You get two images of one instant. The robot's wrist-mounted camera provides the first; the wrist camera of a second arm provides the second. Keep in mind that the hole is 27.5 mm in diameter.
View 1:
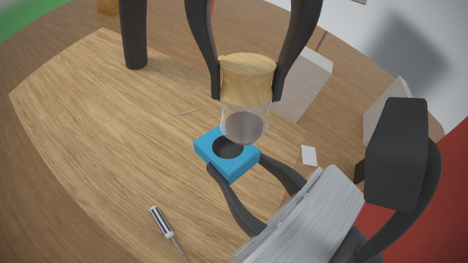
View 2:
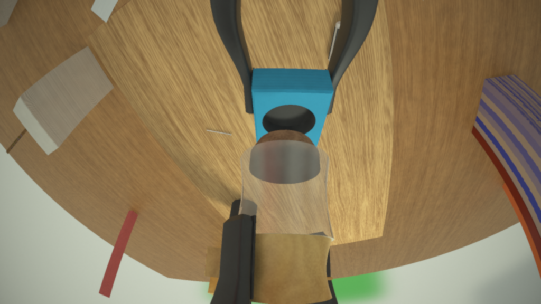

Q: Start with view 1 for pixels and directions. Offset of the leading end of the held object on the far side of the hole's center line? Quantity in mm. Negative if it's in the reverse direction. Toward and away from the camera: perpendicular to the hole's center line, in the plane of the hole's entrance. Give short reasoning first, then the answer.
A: View 1: leading end at [243, 134], hole at [227, 146]
View 2: leading end at [284, 145], hole at [289, 122]
Let g be the gap along the axis, d the offset away from view 1's camera, and s the offset to the right in view 1
s ≈ 12.2 mm
In view 1 it looks 8.4 mm out along the axis: 0.64 g + 0.76 d - 0.04 s = 8.4
In view 2 it looks -2.2 mm across the axis (right is positive): -0.77 d - 0.64 s = -2.2
Solving: g = 22.5 mm, d = -7.3 mm
So: -7.3
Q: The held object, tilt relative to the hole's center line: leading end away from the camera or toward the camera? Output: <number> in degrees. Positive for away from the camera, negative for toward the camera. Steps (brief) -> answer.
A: If it were straight, the held object would be seen about 44° from end-on
It's seen about 46° from end-on
Its rear end leans 46 - 44 = 2° away from the camera, so its leading end points toward the camera
So: -2
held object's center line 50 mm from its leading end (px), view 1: [247, 73]
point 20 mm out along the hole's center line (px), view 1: [227, 129]
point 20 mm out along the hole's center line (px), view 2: [290, 156]
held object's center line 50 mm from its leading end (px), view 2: [282, 276]
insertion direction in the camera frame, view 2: [0.00, -0.86, 0.51]
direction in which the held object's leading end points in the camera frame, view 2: [0.04, -0.87, 0.49]
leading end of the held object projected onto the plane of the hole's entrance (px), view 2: [283, 104]
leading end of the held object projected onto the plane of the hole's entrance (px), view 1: [242, 153]
